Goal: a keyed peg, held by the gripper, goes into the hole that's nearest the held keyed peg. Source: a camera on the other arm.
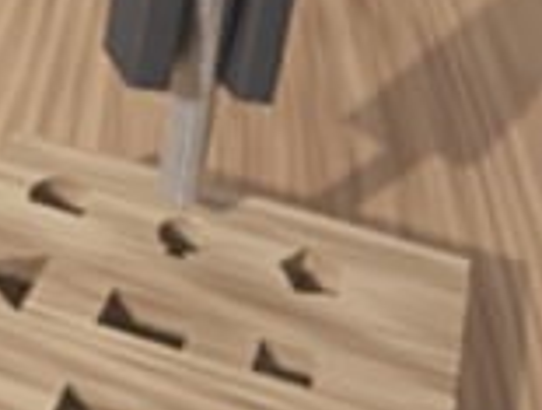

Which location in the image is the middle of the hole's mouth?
(184, 234)
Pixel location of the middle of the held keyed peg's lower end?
(179, 192)
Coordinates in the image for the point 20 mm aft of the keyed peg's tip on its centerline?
(193, 95)
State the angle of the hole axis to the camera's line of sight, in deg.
47
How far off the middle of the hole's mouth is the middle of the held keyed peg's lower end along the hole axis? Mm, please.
5 mm
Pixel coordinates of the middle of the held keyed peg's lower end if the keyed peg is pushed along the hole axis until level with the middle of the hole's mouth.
(175, 215)
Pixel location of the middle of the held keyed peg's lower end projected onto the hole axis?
(188, 211)
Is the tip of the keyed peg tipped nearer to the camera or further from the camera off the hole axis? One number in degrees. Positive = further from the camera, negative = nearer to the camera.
0
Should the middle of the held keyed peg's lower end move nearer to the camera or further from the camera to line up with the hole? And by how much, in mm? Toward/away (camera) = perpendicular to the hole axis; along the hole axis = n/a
4 mm nearer
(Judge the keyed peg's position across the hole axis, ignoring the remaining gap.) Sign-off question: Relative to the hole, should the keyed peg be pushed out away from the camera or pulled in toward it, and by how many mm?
In toward the camera, 4 mm
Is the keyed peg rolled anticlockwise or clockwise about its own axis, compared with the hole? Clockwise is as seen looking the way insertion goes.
anticlockwise
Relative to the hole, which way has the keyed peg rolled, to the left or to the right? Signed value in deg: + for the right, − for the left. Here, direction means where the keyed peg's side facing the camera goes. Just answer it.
26
